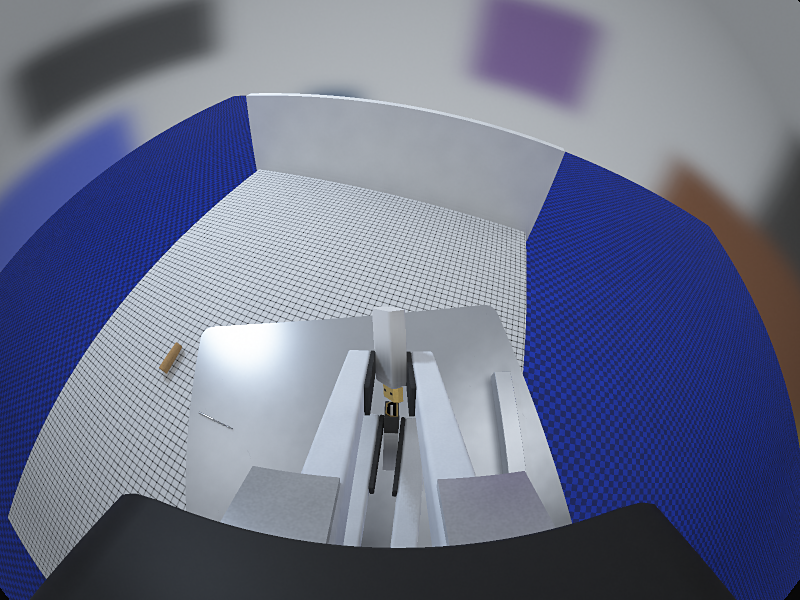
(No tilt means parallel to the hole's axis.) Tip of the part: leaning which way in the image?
Right
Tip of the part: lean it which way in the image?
Left
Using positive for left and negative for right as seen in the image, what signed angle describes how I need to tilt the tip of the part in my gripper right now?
5°
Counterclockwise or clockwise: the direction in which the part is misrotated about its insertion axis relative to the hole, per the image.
counterclockwise
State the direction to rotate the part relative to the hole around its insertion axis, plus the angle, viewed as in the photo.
clockwise, 31°
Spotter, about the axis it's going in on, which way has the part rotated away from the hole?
Counterclockwise
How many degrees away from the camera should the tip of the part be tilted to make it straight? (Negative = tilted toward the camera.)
4°
